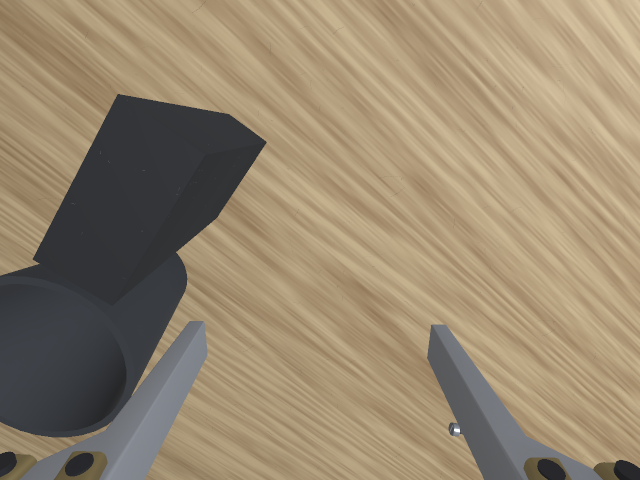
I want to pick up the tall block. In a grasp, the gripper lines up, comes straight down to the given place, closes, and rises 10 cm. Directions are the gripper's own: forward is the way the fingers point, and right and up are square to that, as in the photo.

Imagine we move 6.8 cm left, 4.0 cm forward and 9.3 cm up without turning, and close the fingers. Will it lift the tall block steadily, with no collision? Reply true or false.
false

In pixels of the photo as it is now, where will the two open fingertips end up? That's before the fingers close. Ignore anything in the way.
(40, 66) and (246, 69)
